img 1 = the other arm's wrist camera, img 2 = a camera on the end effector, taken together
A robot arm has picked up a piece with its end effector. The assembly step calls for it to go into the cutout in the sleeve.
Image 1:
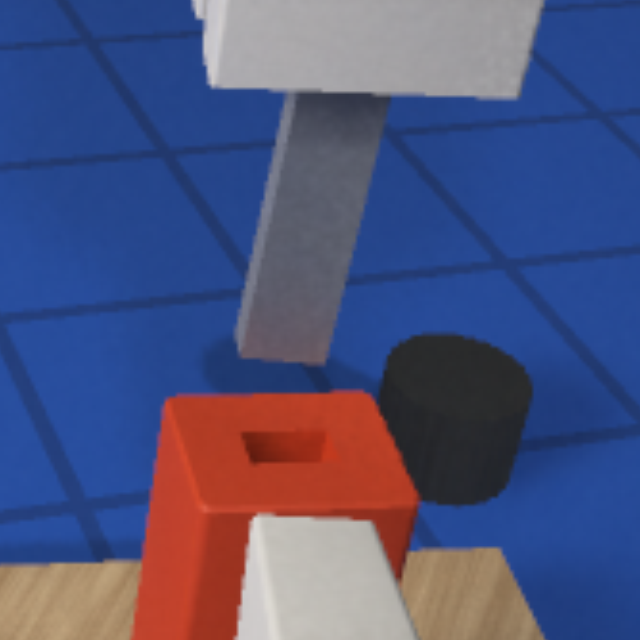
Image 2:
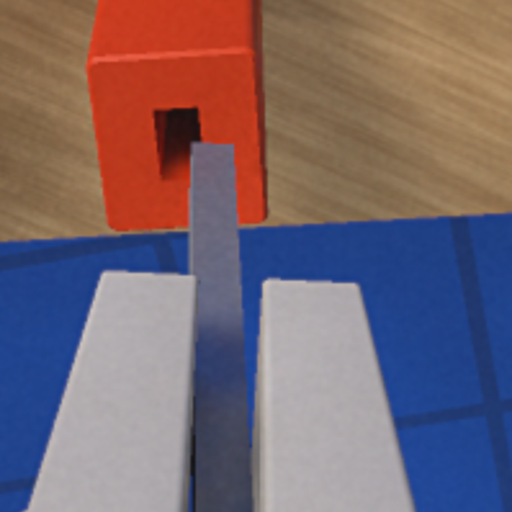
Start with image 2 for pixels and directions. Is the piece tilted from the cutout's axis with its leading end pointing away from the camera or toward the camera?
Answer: Toward

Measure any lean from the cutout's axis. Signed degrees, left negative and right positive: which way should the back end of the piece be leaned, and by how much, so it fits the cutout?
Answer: -2°

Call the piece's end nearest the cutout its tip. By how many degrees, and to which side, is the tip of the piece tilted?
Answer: 2° to the left

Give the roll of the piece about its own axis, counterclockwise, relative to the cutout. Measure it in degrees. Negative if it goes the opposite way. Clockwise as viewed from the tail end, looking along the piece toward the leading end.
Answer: -7

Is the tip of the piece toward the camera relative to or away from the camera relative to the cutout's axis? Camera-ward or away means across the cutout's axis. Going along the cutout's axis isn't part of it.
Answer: Toward

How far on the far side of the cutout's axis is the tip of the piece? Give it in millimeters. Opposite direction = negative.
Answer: -2

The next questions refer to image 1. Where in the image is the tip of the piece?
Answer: (279, 349)

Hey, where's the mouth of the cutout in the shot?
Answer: (289, 446)

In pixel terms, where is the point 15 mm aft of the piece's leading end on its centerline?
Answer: (314, 195)

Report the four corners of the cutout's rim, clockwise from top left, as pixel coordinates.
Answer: (239, 432), (327, 429), (340, 461), (251, 463)

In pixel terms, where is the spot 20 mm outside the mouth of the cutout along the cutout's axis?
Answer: (326, 251)

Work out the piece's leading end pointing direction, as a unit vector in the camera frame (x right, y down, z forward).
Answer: [-0.11, 0.85, 0.52]

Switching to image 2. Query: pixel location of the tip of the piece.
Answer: (210, 177)

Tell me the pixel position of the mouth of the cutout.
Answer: (179, 144)

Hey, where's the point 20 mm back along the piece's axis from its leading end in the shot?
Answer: (215, 328)

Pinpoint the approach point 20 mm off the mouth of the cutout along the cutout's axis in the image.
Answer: (171, 271)

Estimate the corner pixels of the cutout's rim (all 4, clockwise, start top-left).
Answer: (152, 109), (198, 107), (205, 179), (160, 181)

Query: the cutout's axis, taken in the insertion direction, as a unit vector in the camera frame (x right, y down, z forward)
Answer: [0.02, -0.49, 0.87]

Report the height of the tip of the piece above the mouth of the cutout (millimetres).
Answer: 8

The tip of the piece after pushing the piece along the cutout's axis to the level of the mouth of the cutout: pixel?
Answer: (212, 130)

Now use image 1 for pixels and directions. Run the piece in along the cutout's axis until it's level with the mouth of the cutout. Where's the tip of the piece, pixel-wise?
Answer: (266, 423)
